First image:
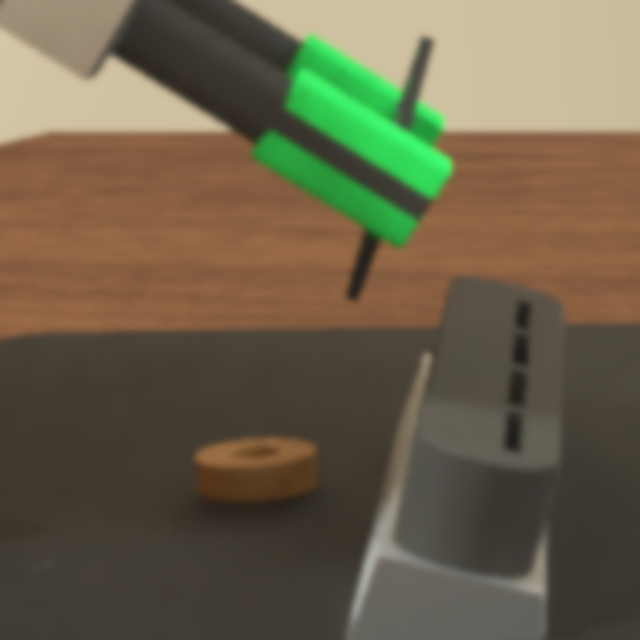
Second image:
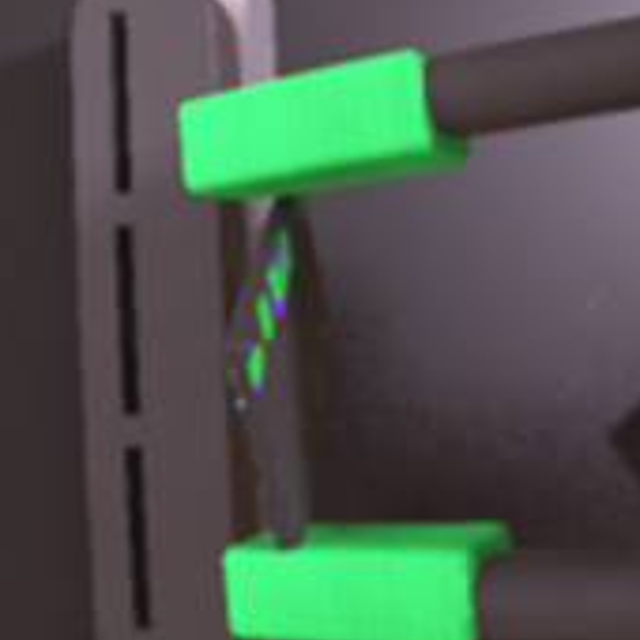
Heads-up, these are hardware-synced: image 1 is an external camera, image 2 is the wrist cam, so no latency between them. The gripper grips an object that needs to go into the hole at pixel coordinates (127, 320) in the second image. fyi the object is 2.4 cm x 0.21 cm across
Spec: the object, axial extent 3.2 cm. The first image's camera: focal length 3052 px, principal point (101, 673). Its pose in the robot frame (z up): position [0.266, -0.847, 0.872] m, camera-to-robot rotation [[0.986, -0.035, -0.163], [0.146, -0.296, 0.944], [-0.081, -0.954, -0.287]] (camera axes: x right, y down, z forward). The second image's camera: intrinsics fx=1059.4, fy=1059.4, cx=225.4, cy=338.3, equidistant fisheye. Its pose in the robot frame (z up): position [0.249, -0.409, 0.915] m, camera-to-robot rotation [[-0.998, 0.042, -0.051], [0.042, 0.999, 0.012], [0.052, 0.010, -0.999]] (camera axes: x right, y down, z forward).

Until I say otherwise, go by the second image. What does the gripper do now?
Swing the object's back end 32° up in the image, pivoting on its leading end. Twist it 3° clockwise, as seen from its back end. Move the object 25.5 mm left and 5.1 mm down in the image. Then guide it straight in.
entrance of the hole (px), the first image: (517, 387)
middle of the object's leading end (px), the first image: (361, 271)
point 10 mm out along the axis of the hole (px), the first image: (534, 321)
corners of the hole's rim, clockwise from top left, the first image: (510, 368), (527, 372), (525, 408), (507, 403)
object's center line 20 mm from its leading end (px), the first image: (395, 146)
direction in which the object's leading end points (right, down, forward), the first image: [-0.27, 0.94, -0.23]
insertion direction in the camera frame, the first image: [-0.20, 0.93, 0.32]
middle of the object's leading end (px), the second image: (311, 274)
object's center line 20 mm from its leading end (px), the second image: (285, 380)
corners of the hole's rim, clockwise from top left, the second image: (114, 225), (133, 223), (141, 415), (122, 416)
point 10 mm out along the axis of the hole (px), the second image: (100, 320)
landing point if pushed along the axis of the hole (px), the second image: (326, 278)
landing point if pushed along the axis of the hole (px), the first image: (342, 353)
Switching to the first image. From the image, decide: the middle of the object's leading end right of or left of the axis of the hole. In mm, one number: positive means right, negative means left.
-25.6
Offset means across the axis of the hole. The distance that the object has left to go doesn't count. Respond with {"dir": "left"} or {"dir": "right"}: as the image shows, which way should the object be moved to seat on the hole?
{"dir": "right"}
